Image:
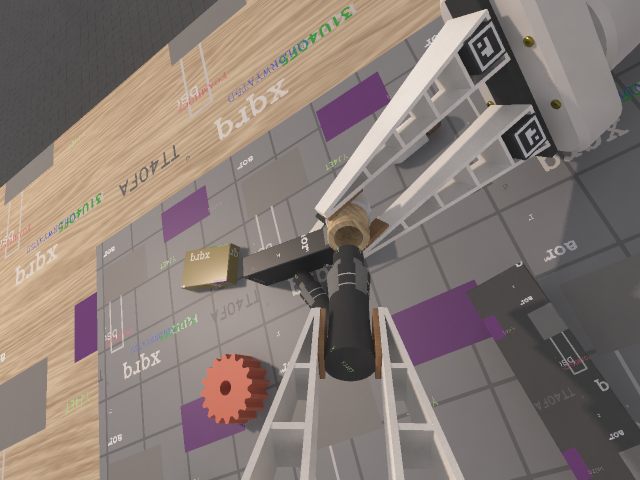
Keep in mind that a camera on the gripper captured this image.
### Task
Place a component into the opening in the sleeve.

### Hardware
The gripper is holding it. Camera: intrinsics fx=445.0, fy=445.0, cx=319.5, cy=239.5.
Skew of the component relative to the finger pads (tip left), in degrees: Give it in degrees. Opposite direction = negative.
0
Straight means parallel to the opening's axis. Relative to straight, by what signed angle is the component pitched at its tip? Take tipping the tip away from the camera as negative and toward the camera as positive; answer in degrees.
+3°
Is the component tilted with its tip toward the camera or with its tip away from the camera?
It's tilted 3° with its tip toward the camera.
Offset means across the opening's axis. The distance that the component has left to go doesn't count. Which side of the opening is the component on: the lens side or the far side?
the lens side
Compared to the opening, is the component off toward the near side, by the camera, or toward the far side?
Toward the near side, 2.1 mm.
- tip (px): (348, 255)
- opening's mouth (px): (348, 238)
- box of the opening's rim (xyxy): [334, 225, 363, 250]
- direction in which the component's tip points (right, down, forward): [0.04, -0.60, 0.80]
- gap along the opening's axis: 16.9 mm
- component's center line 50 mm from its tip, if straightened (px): (349, 343)
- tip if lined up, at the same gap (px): (348, 259)
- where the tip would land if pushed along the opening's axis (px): (348, 234)
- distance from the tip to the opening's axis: 2.1 mm
